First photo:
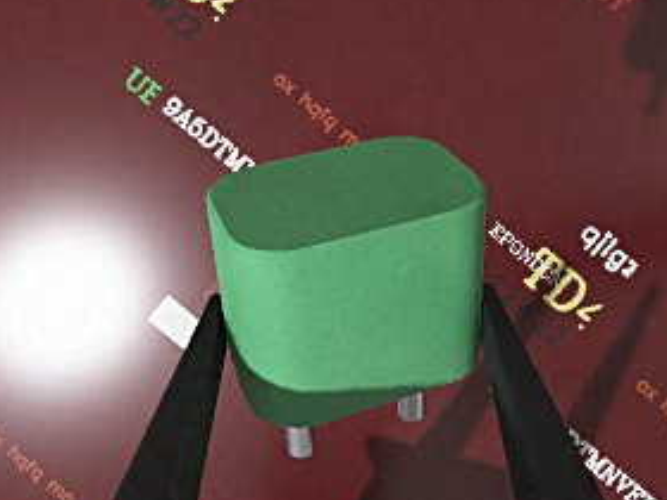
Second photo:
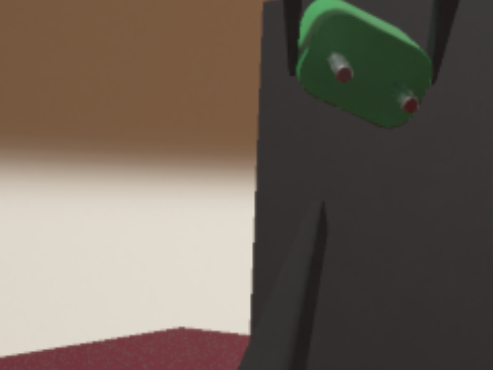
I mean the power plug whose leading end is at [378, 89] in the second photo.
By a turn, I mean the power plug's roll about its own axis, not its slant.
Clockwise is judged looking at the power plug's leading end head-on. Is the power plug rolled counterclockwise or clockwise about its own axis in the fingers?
Clockwise
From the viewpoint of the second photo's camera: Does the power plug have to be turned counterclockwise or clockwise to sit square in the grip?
Counterclockwise
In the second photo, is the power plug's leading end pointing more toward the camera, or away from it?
Toward
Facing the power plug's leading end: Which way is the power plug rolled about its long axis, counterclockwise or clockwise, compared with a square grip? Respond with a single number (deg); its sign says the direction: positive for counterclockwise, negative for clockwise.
-21
